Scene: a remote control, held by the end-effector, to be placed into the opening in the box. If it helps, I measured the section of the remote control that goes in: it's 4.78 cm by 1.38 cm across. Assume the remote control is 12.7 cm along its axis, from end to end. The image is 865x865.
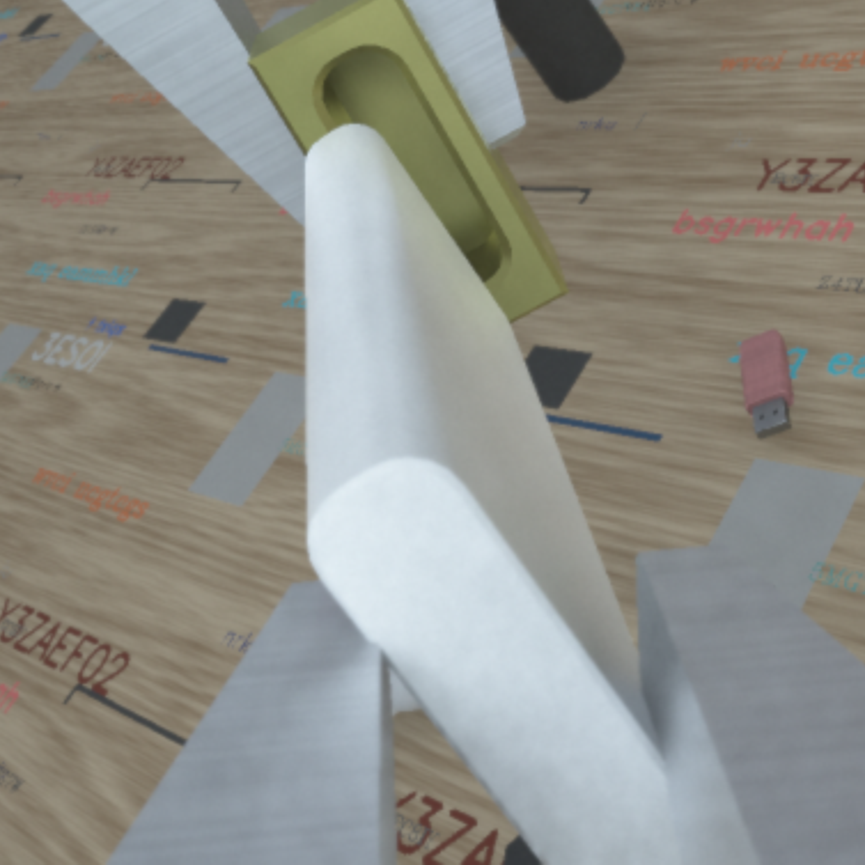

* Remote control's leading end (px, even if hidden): (410, 252)
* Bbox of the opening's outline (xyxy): [322, 54, 503, 295]
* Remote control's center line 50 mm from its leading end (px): (436, 362)
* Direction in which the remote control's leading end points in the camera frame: [-0.13, -0.25, 0.96]
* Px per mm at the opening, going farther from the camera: 5.3
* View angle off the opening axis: 17°
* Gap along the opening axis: 28 mm
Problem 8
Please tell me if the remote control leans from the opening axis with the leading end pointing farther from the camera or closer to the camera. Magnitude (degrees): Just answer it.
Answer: Farther, 3°
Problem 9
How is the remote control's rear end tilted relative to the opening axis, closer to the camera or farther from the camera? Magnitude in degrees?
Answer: Closer, 3°
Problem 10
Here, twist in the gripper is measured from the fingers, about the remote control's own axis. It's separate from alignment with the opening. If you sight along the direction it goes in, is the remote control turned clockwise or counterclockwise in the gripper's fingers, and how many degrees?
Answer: Counterclockwise, 29 degrees
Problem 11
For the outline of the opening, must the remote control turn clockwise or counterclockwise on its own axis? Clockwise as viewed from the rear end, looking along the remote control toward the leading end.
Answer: Clockwise
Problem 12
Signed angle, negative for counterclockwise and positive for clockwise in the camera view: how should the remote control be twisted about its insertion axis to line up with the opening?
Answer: 4°
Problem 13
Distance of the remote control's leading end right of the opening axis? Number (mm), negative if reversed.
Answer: -2
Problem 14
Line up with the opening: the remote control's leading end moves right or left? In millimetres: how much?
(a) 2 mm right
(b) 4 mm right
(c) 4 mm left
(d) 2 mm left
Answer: a
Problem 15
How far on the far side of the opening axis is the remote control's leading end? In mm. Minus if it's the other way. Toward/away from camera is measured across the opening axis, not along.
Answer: 4
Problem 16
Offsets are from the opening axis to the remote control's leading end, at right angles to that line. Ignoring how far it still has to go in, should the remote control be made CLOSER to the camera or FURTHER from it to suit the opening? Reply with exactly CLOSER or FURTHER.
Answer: CLOSER
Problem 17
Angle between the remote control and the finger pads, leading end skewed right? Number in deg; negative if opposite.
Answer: -3
